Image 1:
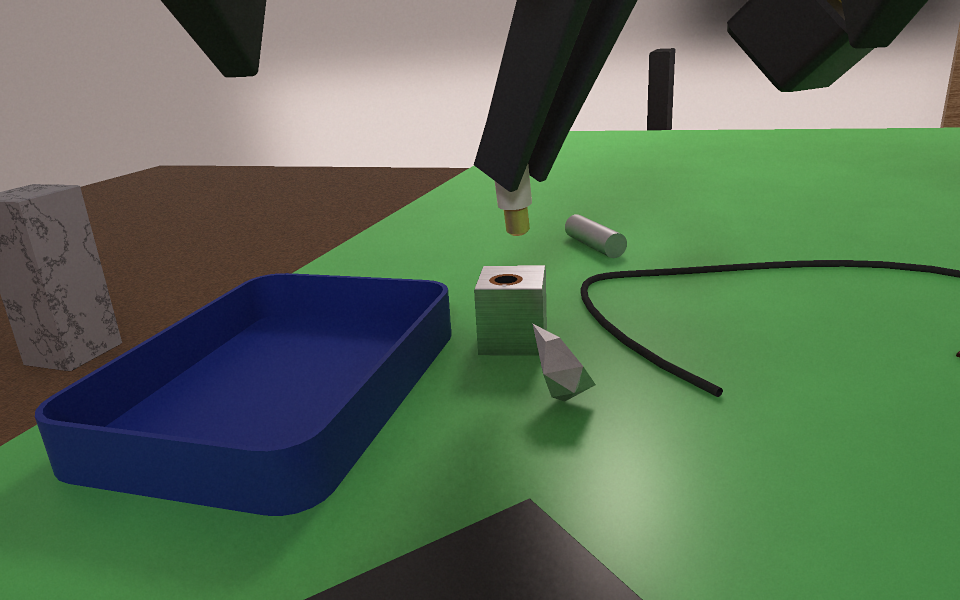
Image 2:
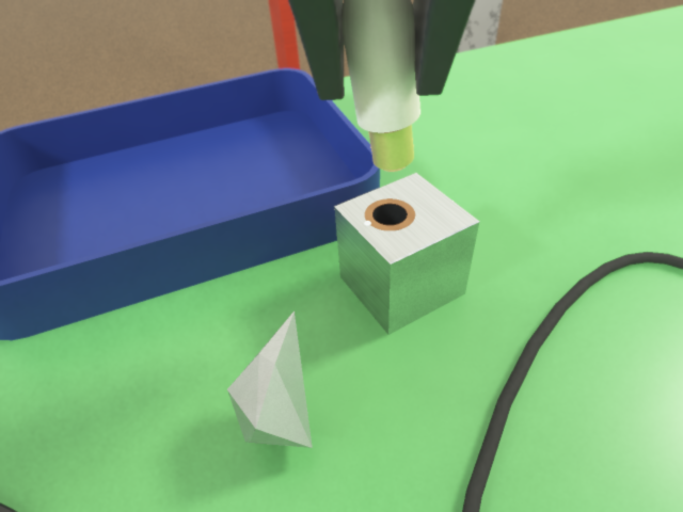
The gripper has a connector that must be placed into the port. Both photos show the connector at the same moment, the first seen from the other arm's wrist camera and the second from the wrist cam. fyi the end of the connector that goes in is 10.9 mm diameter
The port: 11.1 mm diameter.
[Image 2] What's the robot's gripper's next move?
Tilt the connector's back end 7 degrees to the right, pivoting on its bottom. Shift the connector 0.9 mm to the left and 8.2 mm further from the camera. Then slide it straight in.
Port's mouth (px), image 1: (505, 279)
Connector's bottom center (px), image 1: (518, 232)
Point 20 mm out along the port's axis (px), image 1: (504, 239)
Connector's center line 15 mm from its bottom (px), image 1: (514, 201)
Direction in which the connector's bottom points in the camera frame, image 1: [0.13, 0.88, 0.45]
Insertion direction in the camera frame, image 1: [0.05, 0.93, 0.37]
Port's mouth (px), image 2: (389, 214)
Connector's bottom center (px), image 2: (394, 163)
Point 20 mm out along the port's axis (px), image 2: (391, 160)
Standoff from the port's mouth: 24.3 mm
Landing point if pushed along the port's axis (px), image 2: (392, 231)
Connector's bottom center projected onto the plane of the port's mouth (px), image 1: (520, 282)

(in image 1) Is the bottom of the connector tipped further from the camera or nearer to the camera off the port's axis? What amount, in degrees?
Further, 6 degrees

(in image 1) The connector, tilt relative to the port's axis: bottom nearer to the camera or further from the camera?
Further

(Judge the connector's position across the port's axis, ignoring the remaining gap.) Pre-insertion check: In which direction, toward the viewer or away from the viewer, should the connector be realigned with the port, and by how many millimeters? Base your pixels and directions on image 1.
Away from the viewer, 4.8 mm

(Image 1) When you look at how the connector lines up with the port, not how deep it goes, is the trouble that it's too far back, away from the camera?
No
